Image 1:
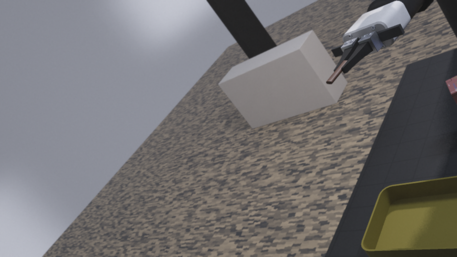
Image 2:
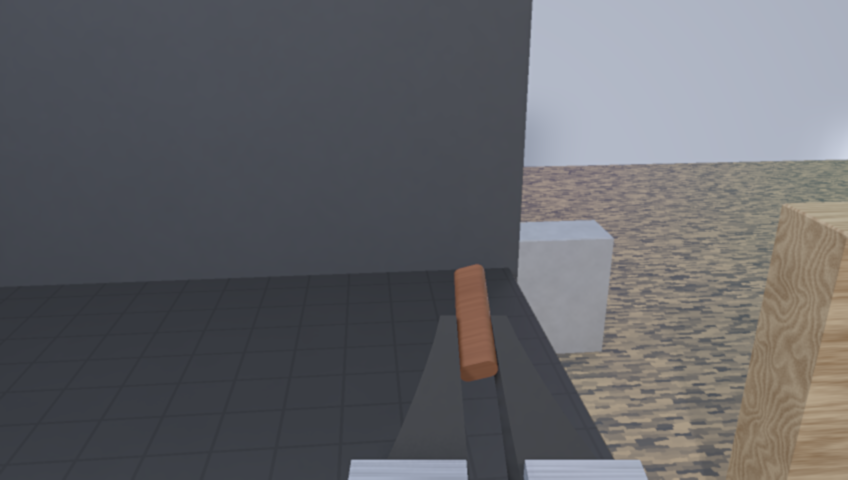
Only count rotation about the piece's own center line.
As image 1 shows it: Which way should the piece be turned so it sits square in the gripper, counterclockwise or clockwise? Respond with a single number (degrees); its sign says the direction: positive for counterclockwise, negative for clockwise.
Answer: +17
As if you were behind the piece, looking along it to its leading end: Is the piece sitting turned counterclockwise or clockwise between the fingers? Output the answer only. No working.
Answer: Counterclockwise
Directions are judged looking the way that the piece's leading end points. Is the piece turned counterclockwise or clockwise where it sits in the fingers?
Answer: Counterclockwise
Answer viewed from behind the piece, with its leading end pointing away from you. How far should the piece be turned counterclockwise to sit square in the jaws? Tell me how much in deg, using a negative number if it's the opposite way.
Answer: -17
